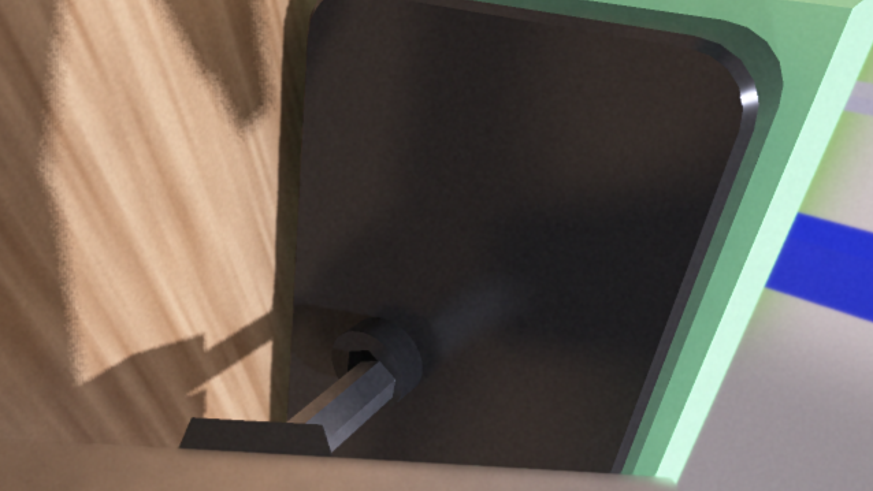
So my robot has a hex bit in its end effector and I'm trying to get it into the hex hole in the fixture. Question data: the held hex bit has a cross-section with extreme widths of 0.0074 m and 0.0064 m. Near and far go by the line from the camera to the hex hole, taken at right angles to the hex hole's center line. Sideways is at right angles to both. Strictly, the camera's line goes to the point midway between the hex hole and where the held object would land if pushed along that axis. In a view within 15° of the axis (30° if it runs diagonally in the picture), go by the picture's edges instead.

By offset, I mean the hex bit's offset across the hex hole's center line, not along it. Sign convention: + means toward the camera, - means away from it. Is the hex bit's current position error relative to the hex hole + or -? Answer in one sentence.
The error is +.

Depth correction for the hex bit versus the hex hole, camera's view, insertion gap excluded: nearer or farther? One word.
farther

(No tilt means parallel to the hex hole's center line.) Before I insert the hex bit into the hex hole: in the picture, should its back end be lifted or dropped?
Lifted

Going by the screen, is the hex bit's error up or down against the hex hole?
The error is down on the screen.

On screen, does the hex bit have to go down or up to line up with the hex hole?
Up

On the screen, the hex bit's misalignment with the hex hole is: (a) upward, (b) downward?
(b) downward
